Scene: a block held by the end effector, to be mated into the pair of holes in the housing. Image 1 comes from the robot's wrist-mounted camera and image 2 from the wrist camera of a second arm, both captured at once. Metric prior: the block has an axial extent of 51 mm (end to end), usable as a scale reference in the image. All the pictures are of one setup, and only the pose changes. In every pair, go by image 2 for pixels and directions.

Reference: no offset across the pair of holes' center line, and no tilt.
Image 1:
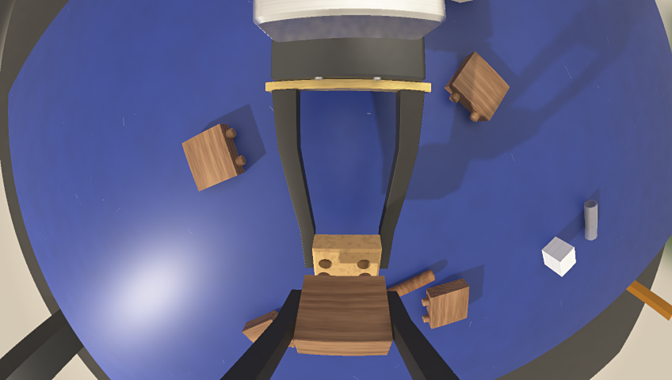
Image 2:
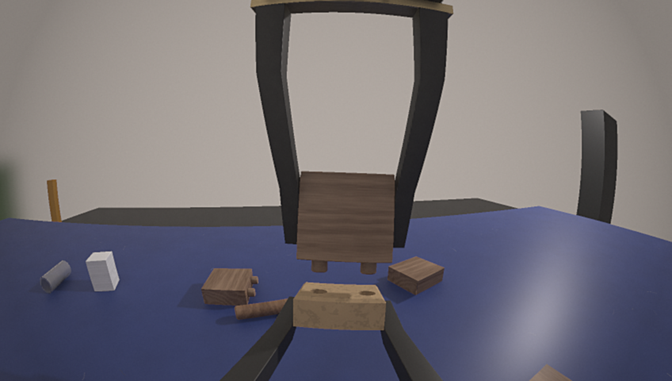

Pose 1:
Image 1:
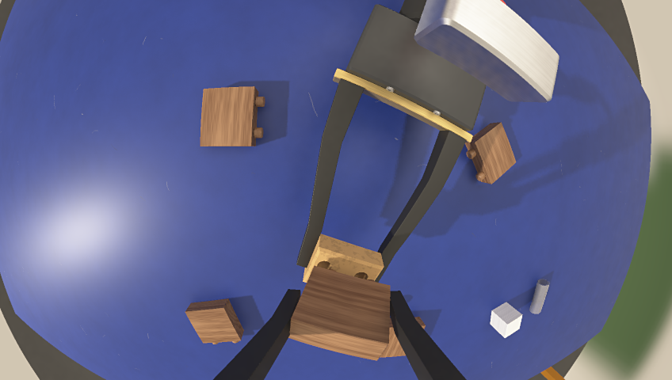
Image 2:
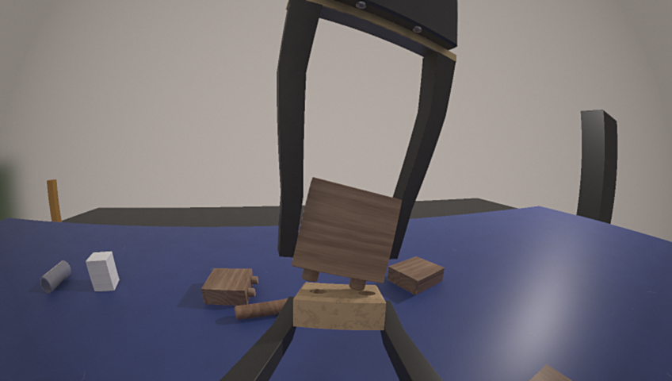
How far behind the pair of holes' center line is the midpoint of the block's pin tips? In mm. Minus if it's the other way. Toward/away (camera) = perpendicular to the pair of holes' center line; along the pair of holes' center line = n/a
0.1

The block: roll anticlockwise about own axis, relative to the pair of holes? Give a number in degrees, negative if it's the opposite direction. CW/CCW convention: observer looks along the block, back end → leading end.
10.5

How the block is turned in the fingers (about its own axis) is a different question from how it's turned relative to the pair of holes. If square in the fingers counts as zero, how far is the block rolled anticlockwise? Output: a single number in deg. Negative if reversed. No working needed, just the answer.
-12.2

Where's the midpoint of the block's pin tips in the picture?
(333, 284)

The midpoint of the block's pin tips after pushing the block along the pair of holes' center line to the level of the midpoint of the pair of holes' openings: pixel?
(332, 292)
